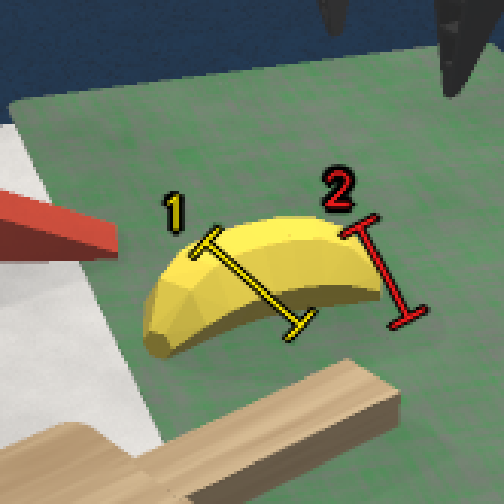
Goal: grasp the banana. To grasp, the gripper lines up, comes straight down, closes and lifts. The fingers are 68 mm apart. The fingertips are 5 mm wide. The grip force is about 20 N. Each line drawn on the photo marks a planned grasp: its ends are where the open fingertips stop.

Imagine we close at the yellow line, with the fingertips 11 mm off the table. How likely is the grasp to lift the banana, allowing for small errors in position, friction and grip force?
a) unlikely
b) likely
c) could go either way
b
